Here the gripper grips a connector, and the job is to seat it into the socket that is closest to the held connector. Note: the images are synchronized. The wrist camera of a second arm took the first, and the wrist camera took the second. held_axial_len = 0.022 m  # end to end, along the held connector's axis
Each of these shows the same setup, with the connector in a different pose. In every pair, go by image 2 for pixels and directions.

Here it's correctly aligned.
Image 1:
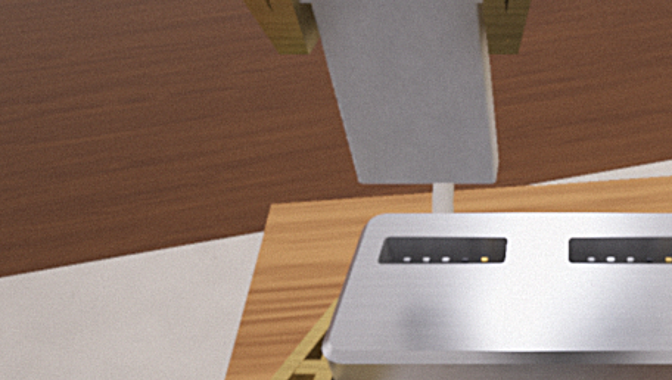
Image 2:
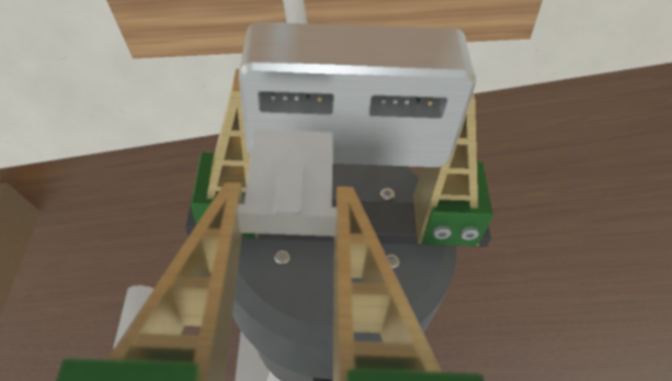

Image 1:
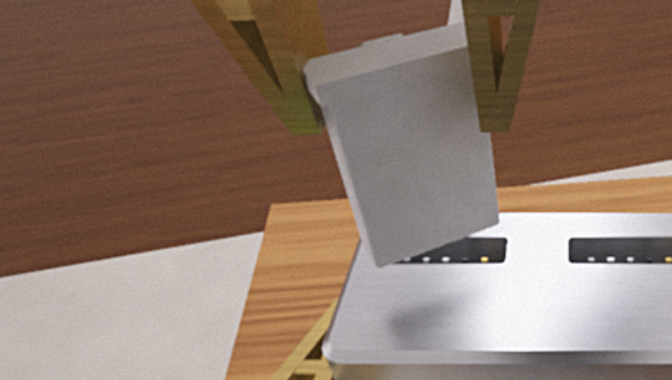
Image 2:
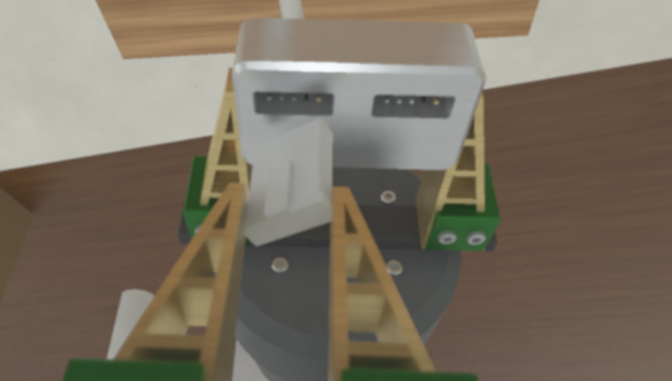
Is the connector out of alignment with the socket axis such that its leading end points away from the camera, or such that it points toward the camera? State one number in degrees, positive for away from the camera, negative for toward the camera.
0.0
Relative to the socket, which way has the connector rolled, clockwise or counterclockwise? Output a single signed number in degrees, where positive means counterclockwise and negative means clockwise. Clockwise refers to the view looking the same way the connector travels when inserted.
31.3
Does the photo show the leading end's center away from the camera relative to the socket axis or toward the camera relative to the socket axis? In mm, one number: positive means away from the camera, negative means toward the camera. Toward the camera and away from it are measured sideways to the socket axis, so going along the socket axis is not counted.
4.4
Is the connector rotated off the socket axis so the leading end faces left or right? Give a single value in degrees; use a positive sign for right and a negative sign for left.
0.9
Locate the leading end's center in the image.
(293, 139)
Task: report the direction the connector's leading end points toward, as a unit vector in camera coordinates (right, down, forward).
[0.03, -0.80, 0.60]

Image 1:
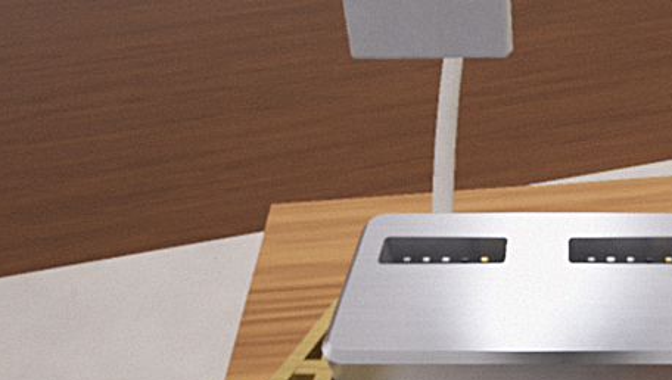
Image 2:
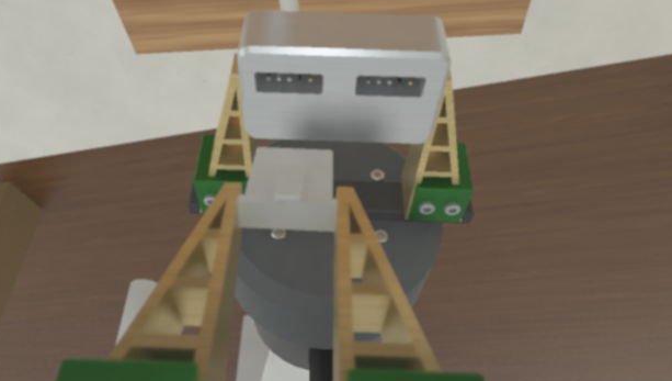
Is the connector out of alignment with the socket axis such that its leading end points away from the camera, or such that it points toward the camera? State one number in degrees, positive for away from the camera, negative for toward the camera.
17.6
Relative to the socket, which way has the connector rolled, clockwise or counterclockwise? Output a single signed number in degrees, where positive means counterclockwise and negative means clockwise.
-0.2
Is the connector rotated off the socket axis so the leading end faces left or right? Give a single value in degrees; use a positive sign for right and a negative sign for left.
2.0
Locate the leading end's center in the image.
(294, 159)
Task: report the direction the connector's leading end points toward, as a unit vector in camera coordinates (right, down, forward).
[0.04, -0.58, 0.81]

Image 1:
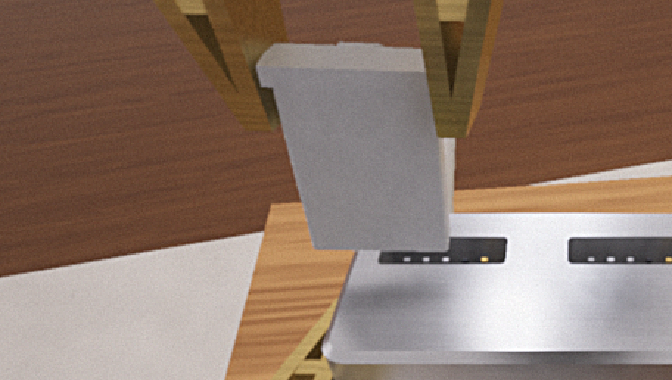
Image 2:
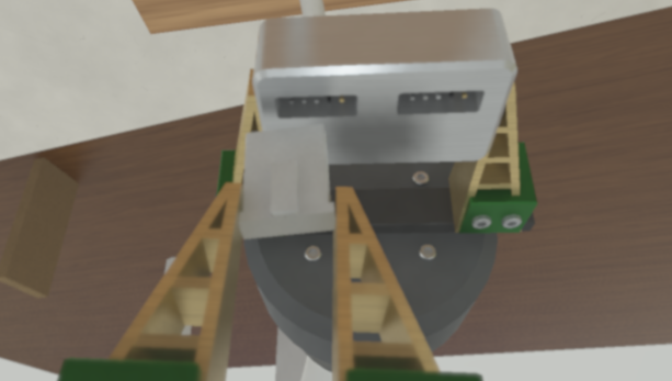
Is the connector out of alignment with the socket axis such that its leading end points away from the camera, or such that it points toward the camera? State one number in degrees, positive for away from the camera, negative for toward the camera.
2.3
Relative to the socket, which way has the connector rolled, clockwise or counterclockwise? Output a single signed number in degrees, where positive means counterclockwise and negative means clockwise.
3.5
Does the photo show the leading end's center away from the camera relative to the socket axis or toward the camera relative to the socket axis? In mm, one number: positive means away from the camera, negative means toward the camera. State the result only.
4.1
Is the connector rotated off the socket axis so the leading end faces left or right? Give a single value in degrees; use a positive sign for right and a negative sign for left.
-3.3
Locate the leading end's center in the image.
(286, 136)
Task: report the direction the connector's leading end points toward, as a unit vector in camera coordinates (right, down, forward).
[-0.03, -0.83, 0.55]
